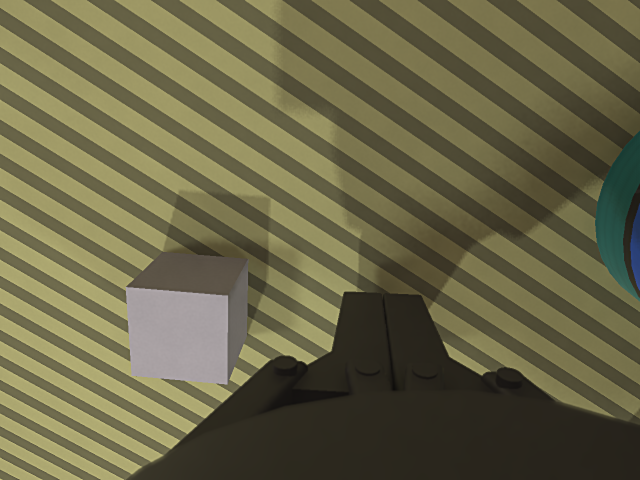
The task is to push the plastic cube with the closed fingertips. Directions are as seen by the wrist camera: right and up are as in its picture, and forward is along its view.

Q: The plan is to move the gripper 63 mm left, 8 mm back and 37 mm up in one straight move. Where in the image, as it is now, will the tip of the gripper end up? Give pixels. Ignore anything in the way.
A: (128, 188)

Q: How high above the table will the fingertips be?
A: 14 mm

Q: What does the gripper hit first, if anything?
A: The plastic cube

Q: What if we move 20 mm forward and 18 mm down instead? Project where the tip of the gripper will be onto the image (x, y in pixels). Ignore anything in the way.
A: (372, 378)

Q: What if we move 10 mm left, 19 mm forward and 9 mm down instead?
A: (339, 350)

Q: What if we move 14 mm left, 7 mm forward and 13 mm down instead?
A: (326, 374)

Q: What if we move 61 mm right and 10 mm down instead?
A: (610, 369)
